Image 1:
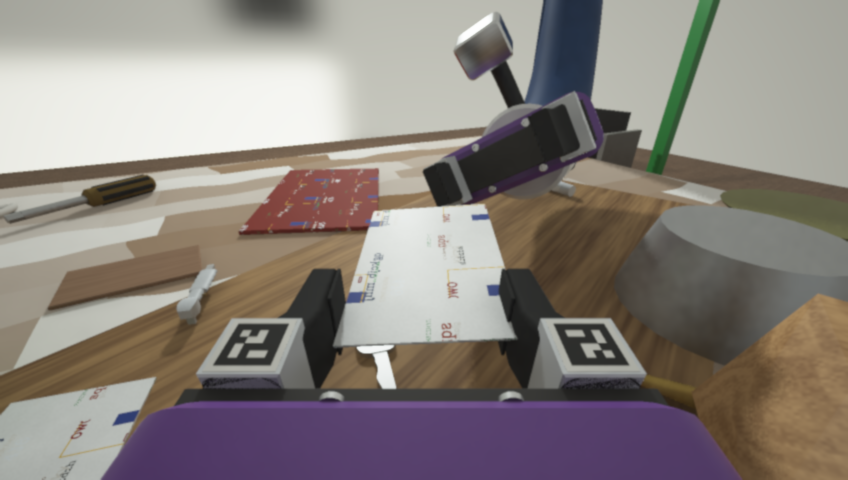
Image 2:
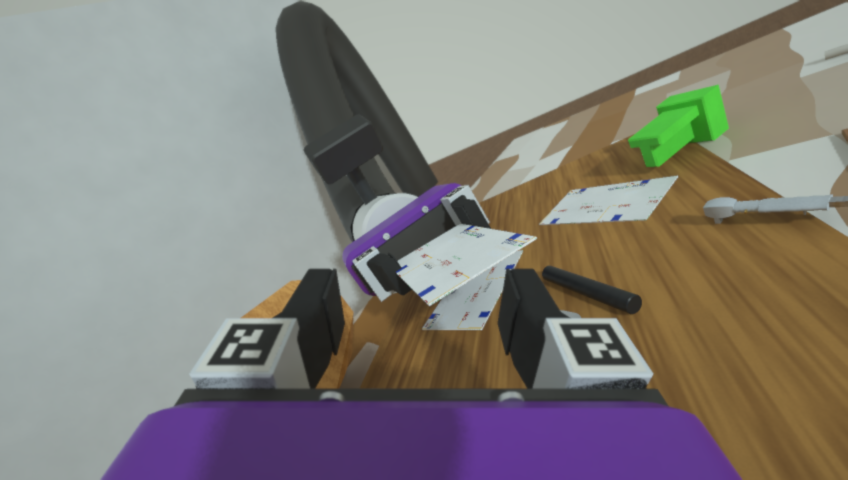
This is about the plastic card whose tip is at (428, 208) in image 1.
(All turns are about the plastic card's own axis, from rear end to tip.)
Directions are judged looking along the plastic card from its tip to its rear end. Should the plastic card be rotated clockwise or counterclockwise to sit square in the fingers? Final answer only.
counterclockwise
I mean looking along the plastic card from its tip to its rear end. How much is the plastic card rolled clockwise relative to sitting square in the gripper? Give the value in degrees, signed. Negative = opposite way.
4.9
